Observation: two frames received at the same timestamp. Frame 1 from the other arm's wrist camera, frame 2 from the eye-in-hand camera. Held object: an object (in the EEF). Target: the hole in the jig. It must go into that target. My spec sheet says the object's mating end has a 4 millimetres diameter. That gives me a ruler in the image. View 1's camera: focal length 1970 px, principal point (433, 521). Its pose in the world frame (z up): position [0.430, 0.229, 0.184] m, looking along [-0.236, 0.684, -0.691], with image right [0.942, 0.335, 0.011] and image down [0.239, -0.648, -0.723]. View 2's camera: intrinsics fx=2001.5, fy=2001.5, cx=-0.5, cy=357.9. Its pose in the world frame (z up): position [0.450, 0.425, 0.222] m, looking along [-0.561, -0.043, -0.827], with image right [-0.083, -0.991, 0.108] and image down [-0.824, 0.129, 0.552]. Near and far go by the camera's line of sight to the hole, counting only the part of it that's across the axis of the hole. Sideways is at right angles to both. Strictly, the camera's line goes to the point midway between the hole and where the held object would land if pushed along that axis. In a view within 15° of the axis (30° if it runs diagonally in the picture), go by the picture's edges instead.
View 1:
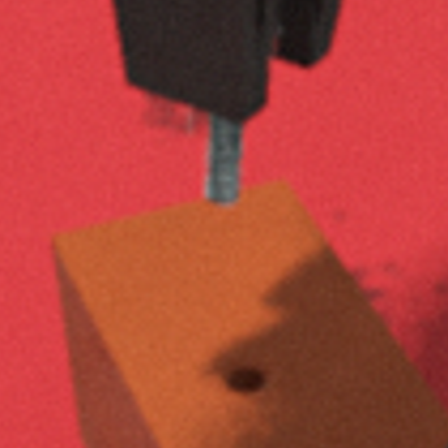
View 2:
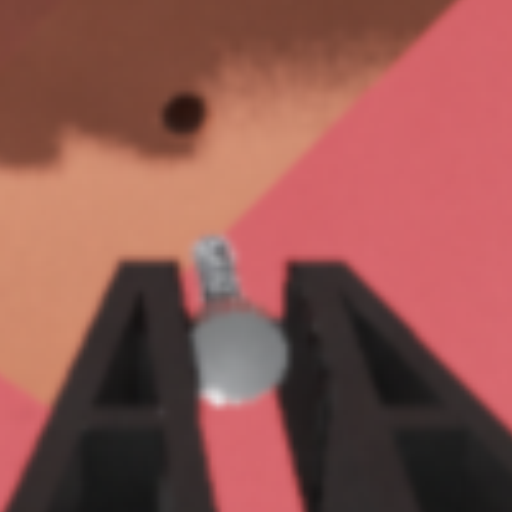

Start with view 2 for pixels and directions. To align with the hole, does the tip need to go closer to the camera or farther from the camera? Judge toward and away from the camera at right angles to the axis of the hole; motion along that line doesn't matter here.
Closer
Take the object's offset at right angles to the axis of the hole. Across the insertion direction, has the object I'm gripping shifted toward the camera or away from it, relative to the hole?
It has shifted away from the camera.
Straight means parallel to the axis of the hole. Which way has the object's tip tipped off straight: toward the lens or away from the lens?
Away from the lens, by 6°.
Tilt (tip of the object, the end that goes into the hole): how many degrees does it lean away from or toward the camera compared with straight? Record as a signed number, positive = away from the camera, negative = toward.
6°
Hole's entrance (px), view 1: (246, 377)
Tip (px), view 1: (222, 197)
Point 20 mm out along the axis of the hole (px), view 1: (236, 237)
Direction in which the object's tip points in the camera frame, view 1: [-0.12, 0.76, 0.64]
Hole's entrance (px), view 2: (185, 117)
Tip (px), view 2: (212, 251)
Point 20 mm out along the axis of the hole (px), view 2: (223, 209)
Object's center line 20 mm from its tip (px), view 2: (233, 352)
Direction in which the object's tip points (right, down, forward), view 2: [0.00, -0.49, 0.87]
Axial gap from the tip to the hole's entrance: 23.6 mm
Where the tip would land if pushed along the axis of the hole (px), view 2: (168, 139)
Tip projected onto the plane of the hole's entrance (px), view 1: (234, 363)
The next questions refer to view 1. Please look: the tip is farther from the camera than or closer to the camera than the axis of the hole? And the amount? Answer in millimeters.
Farther, 2.7 mm
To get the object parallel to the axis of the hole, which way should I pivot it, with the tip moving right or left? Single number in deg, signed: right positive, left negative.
+7
